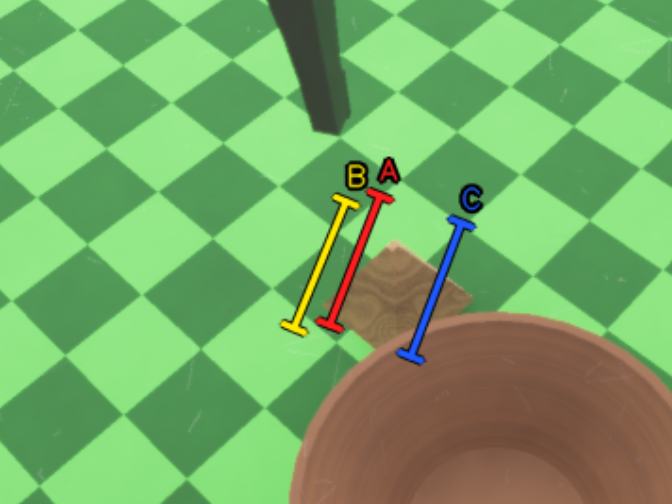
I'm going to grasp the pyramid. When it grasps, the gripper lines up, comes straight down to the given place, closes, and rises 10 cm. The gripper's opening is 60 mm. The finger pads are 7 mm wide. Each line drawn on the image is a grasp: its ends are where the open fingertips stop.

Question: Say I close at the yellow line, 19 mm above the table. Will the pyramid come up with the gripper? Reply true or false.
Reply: false
